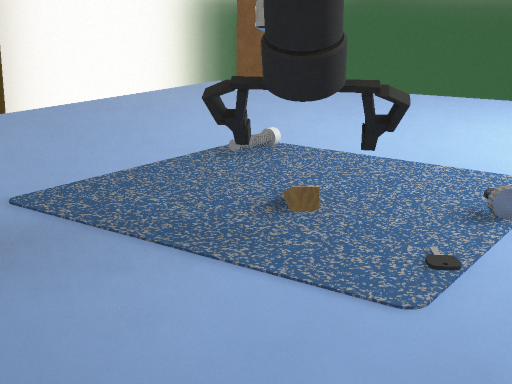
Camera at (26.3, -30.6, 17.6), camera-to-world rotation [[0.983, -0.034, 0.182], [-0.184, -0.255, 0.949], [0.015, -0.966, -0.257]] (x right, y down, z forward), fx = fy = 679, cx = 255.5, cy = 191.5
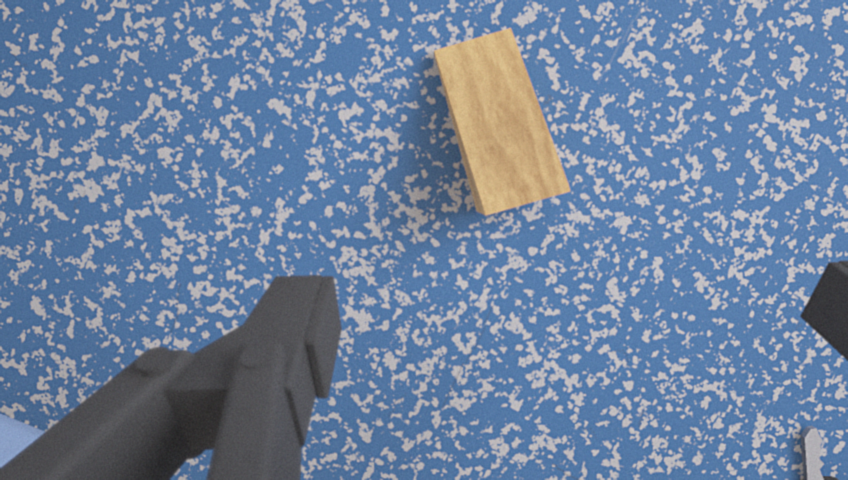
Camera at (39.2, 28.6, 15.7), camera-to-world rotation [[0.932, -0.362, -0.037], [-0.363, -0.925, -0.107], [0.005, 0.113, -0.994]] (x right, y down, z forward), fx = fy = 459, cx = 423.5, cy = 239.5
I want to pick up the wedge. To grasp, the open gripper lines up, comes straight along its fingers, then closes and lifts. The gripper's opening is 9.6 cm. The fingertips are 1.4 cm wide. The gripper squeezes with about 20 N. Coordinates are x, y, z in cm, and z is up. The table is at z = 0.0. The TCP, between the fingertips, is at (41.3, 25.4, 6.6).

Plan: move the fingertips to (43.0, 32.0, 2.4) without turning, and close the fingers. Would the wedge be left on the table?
Yes

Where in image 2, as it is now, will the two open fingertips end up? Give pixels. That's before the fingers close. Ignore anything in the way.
(330, 27) and (678, 18)

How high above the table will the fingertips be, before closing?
2.4 cm
